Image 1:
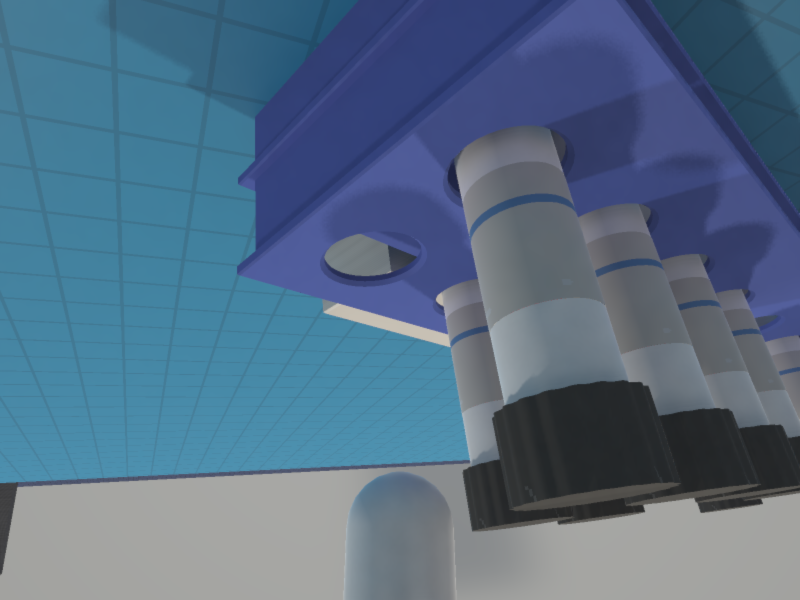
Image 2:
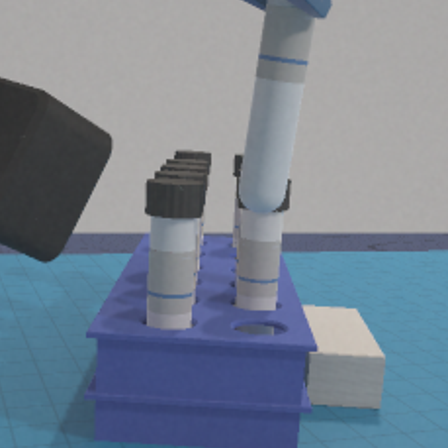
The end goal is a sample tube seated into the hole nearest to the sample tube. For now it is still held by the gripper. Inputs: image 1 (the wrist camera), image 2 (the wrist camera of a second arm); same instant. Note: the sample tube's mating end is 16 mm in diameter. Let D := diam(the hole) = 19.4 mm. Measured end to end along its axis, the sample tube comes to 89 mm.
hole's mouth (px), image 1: (374, 261)
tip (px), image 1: (400, 473)
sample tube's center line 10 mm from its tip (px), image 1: (400, 543)
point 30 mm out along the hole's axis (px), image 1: (391, 410)
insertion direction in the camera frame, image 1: [-0.12, -0.89, 0.44]
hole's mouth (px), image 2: (259, 326)
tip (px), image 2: (258, 212)
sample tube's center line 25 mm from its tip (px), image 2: (270, 139)
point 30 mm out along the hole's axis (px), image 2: (265, 243)
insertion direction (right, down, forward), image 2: [-0.06, 0.97, 0.23]
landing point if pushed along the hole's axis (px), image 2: (250, 328)
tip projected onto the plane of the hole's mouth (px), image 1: (373, 248)
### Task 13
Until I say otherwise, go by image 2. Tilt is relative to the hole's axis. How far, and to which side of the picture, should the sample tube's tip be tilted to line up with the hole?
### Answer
4.9° to the right
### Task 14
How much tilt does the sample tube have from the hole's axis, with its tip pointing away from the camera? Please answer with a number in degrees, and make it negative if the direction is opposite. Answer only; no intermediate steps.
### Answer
4.8
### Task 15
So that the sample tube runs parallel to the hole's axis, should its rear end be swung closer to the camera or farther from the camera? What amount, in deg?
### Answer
4.8° farther
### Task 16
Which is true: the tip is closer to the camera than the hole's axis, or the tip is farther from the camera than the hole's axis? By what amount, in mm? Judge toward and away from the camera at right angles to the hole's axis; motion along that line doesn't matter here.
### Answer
3 mm closer
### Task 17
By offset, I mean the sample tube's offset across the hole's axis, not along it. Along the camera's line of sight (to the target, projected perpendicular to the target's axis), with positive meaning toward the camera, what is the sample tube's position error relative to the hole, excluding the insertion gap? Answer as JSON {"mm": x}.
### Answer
{"mm": 3}
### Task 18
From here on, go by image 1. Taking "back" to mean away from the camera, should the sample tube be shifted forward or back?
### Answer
back
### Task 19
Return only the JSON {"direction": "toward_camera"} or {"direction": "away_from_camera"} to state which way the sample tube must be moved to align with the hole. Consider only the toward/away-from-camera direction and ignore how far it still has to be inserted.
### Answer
{"direction": "away_from_camera"}
